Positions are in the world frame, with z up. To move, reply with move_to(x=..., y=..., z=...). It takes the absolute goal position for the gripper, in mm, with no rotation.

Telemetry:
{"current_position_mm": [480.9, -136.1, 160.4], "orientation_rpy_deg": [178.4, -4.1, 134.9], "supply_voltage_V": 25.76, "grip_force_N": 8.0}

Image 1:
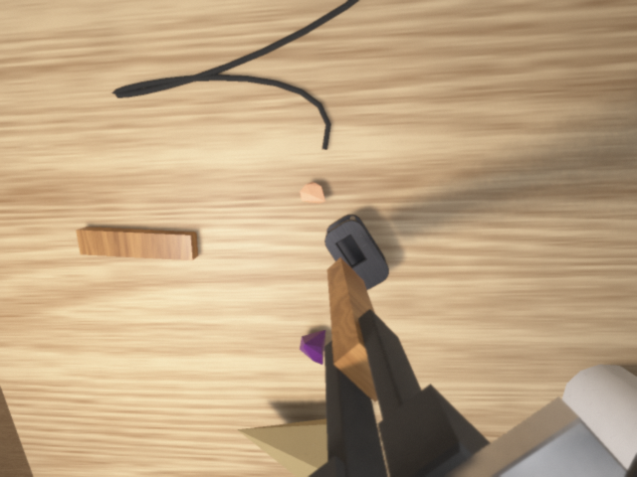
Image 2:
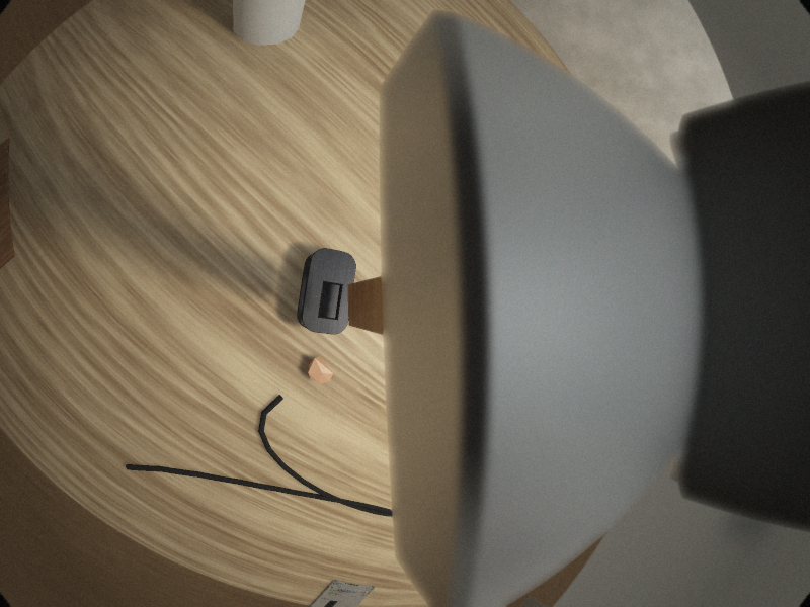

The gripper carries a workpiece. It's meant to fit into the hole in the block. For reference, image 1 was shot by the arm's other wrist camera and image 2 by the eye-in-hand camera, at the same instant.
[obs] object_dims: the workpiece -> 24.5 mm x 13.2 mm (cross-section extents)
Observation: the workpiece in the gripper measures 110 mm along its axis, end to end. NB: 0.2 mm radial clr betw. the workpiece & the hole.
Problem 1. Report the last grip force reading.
8.0 N
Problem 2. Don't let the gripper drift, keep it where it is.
move_to(x=480.9, y=-136.1, z=160.4)
